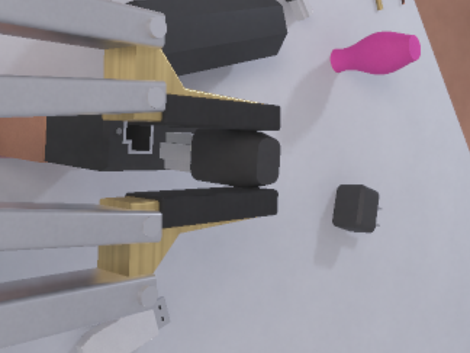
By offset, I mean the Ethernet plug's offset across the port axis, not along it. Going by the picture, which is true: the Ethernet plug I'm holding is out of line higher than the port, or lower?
lower

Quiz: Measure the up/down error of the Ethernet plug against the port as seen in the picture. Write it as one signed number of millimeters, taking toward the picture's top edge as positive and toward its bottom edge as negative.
-4.8 mm

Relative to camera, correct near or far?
Near

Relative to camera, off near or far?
Far

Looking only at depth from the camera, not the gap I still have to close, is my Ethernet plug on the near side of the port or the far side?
It's on the far side.
